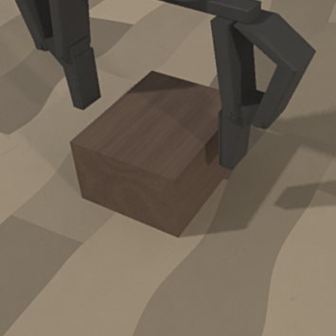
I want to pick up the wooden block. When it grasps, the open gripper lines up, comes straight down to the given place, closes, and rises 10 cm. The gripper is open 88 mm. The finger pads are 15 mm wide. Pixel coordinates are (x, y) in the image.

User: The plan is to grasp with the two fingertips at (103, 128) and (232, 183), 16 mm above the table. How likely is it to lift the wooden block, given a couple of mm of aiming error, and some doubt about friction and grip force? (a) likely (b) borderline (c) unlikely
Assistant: a
